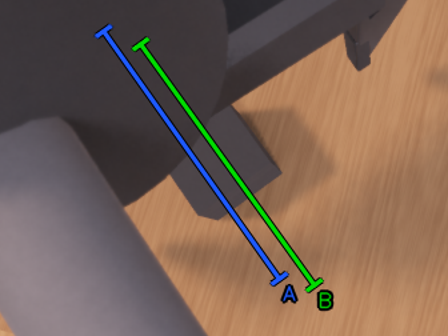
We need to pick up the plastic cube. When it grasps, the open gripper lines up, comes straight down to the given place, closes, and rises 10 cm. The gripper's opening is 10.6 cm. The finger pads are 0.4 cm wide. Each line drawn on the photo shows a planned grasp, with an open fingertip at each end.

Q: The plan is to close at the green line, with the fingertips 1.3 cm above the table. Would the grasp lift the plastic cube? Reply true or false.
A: true
